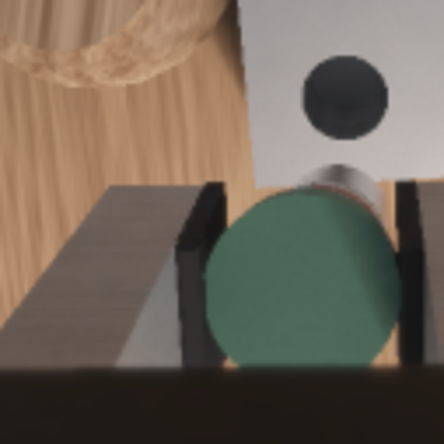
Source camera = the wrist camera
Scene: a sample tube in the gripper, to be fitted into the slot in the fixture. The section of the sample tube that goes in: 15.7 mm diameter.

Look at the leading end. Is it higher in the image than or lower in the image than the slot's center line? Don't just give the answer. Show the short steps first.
Leading end at [337, 214], slot at [344, 98]
Gap along the axis ≈ 45.3 mm
Pushed straight in, it lands at [347, 144]
Its miss has a component of 46.6 px toward the bottom of the picture
Scale that way ≈ 5.03 px/mm
Offset = 46.6 / 5.03 = 9.3 mm
Answer: Lower

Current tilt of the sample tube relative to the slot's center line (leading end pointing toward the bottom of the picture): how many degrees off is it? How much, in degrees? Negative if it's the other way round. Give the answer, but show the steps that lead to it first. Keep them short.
Leading end at [337, 214]
50 mm back along its center line: [313, 268]
If it were straight, that would be at [318, 352]
The difference has a component of 80.8 px toward the top of the picture
At about 8.58 px/mm, that's 80.8 / 8.58 = 9.4 mm
Its tail end leans asin(9.4 / 50) = 11° that way, so its leading end points toward the bottom of the picture
Answer: +11

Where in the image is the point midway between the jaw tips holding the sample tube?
[313, 258]

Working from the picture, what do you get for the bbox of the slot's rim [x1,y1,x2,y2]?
[301, 55, 388, 140]

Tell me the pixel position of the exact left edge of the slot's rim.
[301, 98]

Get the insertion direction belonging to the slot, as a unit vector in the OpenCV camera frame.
[0.01, -0.23, 0.97]

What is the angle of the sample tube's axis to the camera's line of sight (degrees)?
7°

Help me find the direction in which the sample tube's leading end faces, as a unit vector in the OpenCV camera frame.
[0.02, -0.04, 1.00]

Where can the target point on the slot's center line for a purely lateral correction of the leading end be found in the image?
[334, 156]
